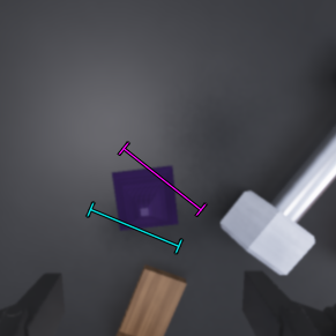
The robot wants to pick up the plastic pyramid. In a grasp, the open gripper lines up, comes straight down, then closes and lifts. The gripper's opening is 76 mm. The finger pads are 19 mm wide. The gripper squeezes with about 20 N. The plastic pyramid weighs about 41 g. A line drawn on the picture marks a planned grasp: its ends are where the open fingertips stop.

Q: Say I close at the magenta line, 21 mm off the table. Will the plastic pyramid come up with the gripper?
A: No.
